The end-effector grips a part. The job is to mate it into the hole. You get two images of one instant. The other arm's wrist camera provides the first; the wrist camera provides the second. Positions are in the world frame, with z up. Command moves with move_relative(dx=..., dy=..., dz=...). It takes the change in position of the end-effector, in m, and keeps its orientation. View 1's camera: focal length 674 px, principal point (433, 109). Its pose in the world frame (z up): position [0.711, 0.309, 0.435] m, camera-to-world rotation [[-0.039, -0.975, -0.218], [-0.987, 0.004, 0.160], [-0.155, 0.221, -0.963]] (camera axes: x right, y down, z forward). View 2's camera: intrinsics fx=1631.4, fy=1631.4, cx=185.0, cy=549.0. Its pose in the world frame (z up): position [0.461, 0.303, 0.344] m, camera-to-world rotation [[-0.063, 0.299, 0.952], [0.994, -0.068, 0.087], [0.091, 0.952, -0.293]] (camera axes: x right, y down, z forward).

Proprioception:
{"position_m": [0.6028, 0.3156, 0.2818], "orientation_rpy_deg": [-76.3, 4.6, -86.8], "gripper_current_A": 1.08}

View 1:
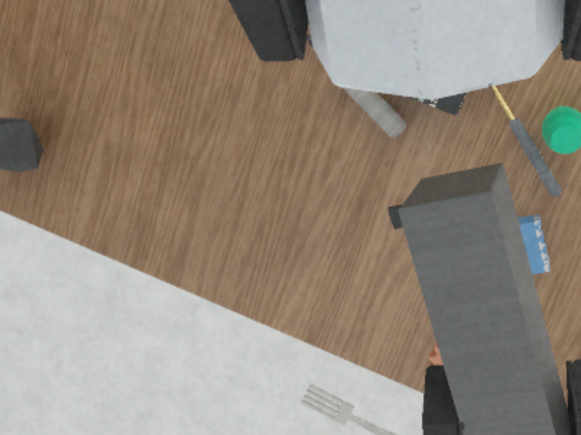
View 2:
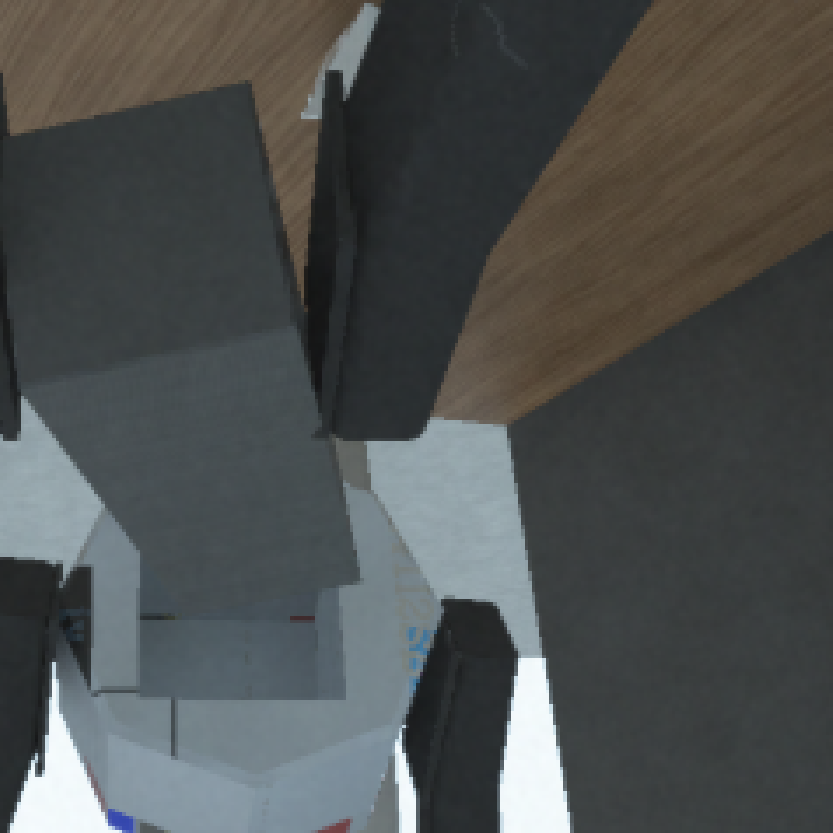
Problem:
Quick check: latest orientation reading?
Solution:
[-76.3, 4.6, -86.8]

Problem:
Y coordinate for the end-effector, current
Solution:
0.3156

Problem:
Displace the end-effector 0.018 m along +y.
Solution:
move_relative(dx=0.0000, dy=0.0180, dz=0.0000)
